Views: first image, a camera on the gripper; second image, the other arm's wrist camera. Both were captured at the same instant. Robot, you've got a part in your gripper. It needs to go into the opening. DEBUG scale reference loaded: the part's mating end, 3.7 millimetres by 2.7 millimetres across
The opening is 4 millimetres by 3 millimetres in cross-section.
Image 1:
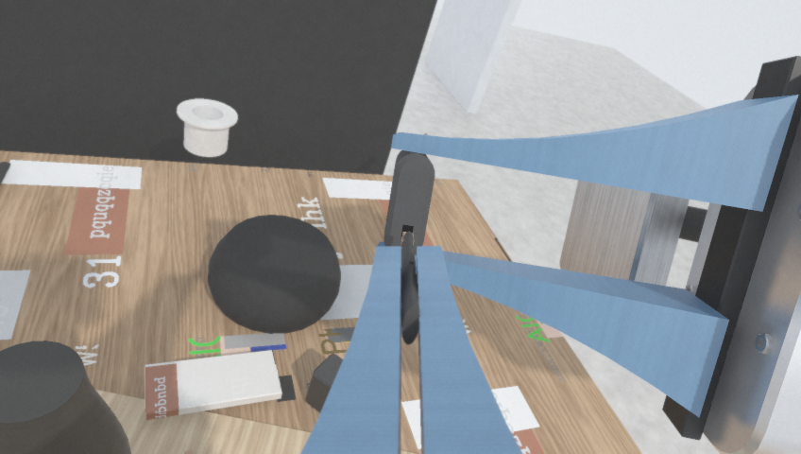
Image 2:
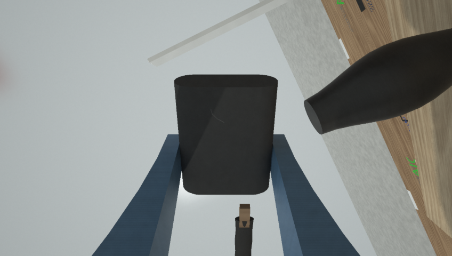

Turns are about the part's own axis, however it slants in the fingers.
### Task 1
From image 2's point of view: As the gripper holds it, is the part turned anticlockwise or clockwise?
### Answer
anticlockwise
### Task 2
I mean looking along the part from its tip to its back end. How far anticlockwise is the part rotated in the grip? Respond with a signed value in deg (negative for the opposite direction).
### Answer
10
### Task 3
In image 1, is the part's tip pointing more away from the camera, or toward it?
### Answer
away
